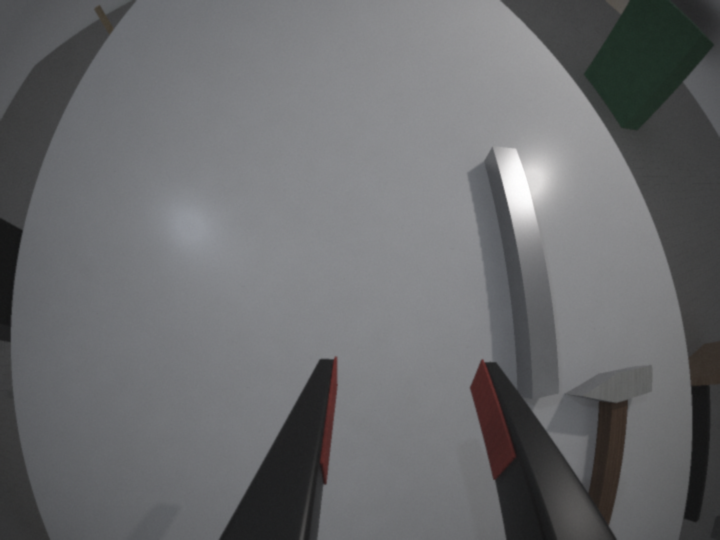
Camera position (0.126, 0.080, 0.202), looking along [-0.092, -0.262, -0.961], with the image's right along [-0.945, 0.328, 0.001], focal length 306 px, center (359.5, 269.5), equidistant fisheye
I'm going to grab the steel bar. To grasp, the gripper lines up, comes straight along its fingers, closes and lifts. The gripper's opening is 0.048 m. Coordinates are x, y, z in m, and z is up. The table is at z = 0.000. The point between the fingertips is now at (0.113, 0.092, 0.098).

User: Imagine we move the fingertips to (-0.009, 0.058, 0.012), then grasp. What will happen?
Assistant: It's held firmly, and lifts cleanly.

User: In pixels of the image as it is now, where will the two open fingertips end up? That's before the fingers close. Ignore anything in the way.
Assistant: (496, 253) and (551, 258)

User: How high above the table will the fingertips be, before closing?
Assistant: 0.012 m
